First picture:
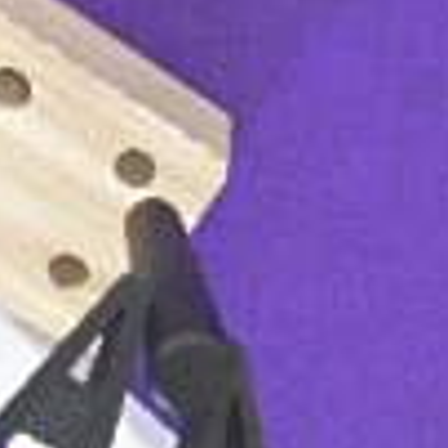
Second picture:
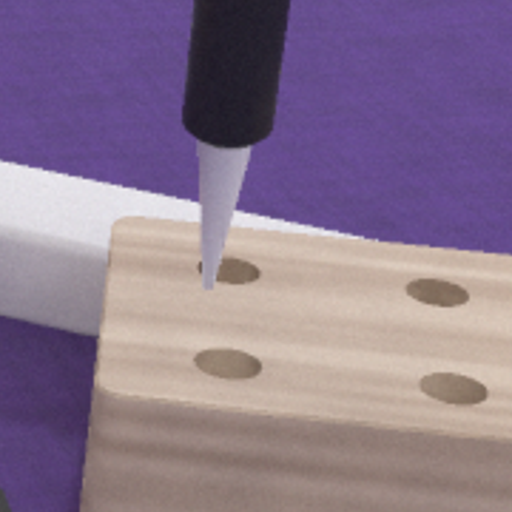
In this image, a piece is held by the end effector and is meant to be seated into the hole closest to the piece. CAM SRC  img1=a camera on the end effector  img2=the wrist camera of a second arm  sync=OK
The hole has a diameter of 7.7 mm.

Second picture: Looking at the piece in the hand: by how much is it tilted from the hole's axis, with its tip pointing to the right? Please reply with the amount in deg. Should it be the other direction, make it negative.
0

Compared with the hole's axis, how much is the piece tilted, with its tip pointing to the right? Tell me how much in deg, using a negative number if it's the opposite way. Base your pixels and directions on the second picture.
0

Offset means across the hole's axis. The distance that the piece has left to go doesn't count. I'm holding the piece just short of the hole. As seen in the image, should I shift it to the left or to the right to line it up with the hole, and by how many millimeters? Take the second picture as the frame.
To the right, 3 mm

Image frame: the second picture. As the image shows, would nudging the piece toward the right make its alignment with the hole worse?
No

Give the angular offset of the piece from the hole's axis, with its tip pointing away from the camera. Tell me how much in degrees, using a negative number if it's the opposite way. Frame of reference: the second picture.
14

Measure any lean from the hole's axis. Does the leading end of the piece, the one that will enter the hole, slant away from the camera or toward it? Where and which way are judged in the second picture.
away
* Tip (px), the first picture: [146, 199]
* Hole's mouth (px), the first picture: [135, 168]
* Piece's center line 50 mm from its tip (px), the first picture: [165, 271]
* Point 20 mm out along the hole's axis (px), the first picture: [123, 212]
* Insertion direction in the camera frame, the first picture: [-0.09, -0.54, 0.84]
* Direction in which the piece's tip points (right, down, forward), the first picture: [-0.25, -0.36, 0.90]
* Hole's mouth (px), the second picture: [228, 363]
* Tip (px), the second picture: [207, 286]
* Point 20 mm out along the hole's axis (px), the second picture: [250, 200]
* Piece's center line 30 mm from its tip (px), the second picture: [234, 60]
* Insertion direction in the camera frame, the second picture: [-0.05, 0.89, 0.46]
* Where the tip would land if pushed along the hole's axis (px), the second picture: [198, 359]
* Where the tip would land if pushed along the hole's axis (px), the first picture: [150, 179]

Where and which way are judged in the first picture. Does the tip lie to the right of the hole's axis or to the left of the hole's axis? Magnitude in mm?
Right, 3 mm

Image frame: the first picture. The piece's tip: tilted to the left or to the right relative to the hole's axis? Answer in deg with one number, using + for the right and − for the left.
-5

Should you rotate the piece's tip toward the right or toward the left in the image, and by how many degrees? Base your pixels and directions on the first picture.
Toward the right, 5°
